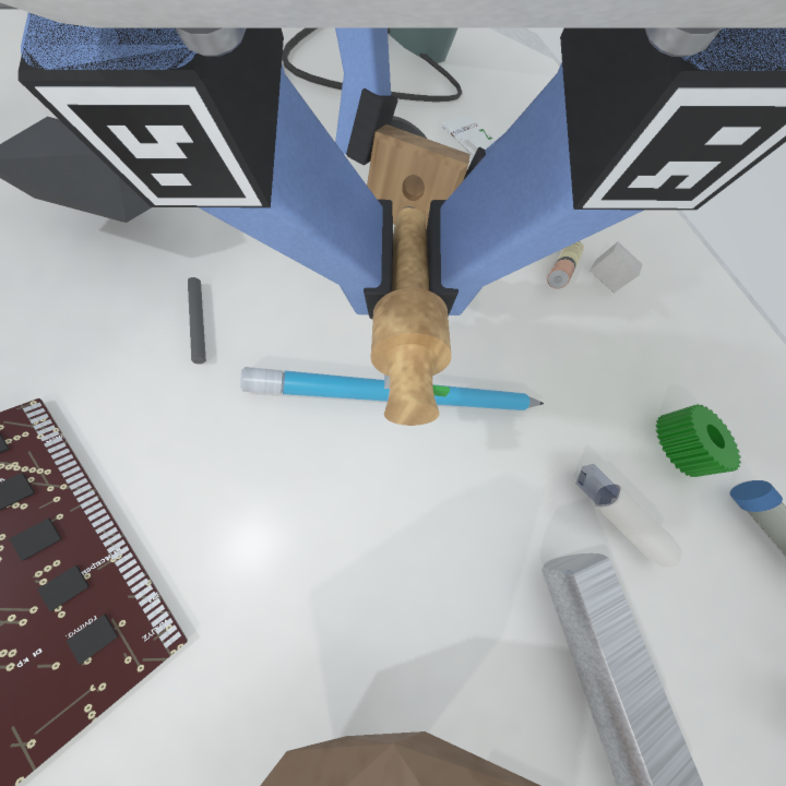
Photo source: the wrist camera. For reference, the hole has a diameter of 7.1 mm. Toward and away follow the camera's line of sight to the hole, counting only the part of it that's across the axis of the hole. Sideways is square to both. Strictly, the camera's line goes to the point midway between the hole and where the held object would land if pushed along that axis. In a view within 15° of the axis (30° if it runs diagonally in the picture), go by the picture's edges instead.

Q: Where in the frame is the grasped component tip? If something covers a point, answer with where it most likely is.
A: [408, 216]
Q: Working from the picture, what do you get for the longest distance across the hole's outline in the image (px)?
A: 26
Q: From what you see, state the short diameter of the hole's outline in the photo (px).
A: 22
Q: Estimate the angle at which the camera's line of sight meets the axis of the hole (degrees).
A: 16
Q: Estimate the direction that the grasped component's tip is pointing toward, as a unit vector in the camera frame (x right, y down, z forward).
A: [0.02, -0.88, 0.48]
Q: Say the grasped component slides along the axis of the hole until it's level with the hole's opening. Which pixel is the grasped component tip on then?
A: [413, 206]
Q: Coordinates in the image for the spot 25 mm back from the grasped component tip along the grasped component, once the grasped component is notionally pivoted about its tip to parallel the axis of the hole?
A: [393, 251]
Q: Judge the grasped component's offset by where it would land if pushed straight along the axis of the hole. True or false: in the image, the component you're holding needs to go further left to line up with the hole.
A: True
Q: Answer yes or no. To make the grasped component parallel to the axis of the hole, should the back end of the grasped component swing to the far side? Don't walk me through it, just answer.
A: No
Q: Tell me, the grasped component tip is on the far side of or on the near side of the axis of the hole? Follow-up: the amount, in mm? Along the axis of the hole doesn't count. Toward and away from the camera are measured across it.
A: 5 mm to the far side
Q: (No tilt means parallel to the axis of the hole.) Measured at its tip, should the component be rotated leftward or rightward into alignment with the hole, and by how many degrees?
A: Rightward, 15°
